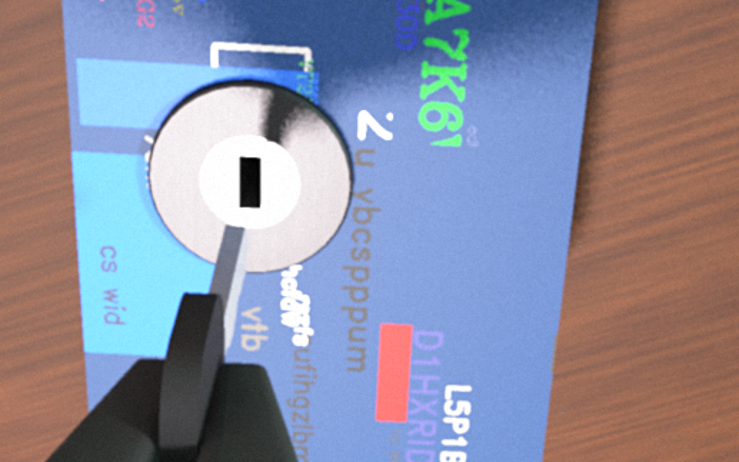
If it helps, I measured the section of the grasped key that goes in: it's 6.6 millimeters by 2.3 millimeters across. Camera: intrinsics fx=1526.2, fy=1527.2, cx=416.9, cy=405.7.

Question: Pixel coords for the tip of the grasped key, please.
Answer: [238, 239]
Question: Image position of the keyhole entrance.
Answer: [250, 182]
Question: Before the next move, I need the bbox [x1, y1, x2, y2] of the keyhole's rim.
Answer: [237, 154, 262, 209]
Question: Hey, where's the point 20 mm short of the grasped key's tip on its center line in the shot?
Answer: [219, 320]
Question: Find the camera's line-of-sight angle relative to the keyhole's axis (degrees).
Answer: 24
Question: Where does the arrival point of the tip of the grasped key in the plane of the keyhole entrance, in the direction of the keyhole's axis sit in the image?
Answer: [251, 182]
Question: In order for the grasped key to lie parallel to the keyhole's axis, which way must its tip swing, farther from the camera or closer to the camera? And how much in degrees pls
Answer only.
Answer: 0 degrees
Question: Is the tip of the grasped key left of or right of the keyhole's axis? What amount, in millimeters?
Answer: 0.2 mm right
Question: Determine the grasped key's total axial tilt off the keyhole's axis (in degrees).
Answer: 0
